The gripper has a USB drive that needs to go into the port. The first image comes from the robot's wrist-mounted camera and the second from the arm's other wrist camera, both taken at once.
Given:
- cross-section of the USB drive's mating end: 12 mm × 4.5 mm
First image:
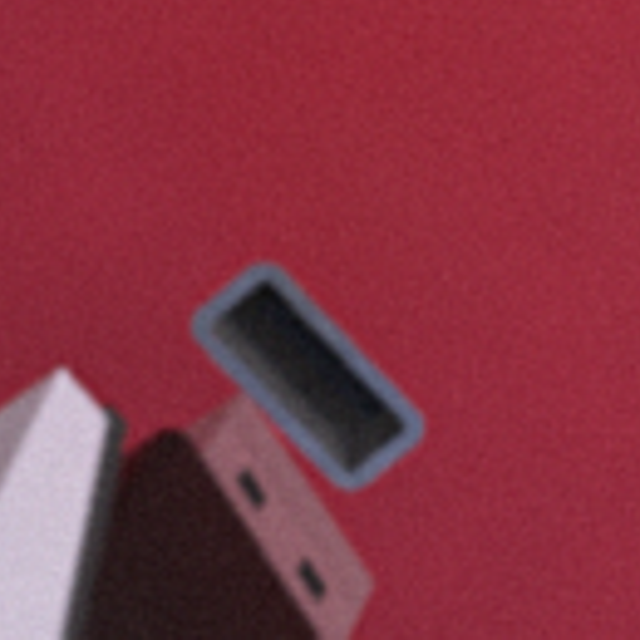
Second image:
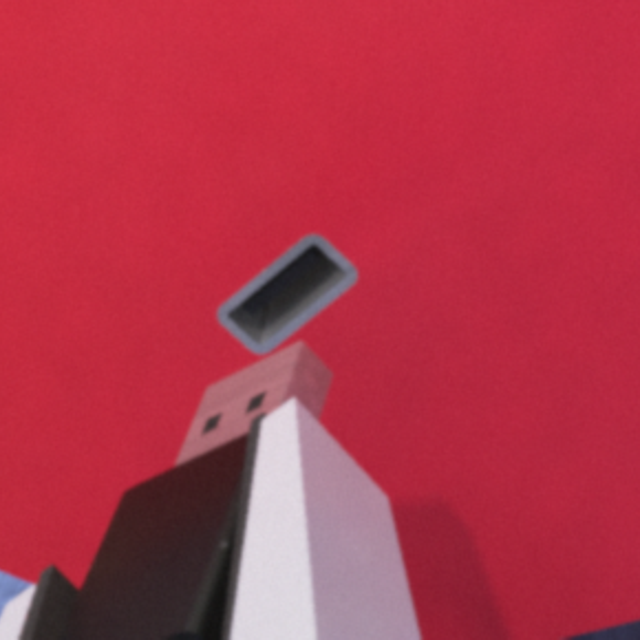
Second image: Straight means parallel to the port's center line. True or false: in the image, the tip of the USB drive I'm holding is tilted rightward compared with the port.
True
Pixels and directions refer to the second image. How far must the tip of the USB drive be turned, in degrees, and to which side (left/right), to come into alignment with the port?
7 degrees, left
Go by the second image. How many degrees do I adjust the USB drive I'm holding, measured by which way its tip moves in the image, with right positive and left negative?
-7°
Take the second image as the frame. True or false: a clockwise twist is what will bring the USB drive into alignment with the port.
False
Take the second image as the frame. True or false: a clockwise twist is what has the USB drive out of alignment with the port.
True
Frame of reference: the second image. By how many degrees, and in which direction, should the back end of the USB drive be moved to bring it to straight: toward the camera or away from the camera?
10°, toward the camera
